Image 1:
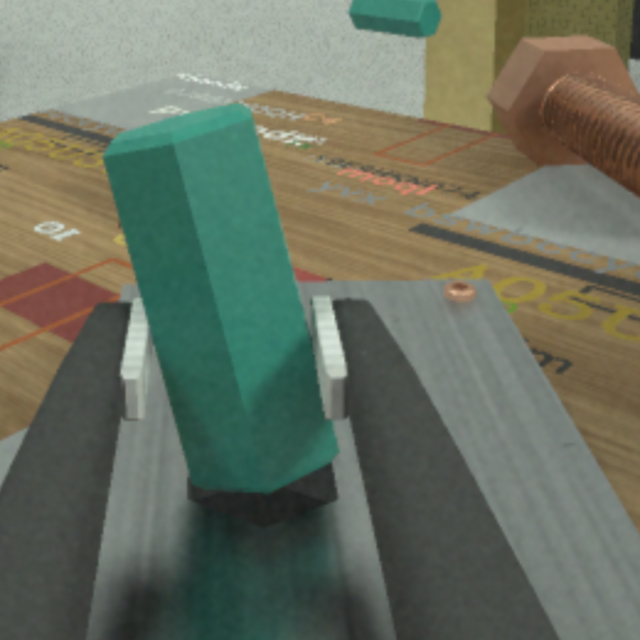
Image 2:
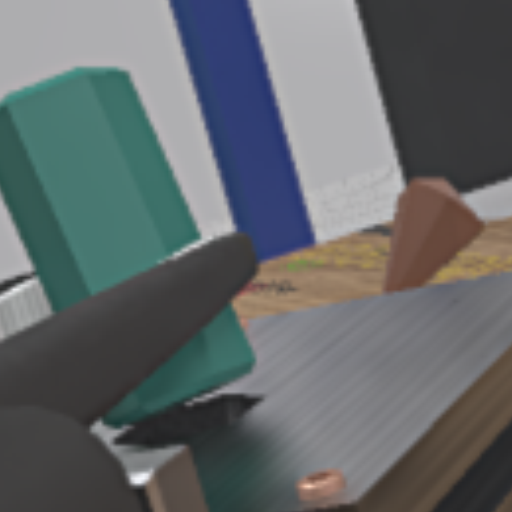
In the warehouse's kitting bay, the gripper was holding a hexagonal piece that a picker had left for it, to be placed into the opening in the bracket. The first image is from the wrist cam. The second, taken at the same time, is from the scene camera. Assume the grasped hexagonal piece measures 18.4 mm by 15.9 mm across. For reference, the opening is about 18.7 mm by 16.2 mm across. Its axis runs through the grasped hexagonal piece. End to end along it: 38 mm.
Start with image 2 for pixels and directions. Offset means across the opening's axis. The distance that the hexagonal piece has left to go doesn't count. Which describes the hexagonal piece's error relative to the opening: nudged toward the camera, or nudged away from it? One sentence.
It's nudged toward the camera.
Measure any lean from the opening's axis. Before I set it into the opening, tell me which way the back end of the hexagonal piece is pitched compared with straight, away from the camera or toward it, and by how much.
Away from the camera by 15°
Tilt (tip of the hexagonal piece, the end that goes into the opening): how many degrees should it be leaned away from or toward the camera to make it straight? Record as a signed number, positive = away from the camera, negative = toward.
15°
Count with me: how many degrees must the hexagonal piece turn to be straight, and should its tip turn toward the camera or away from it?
15 degrees, away from the camera.
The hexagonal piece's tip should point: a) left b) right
a
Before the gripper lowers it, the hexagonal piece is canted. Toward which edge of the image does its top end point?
Left
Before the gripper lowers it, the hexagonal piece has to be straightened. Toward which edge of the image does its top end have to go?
Right
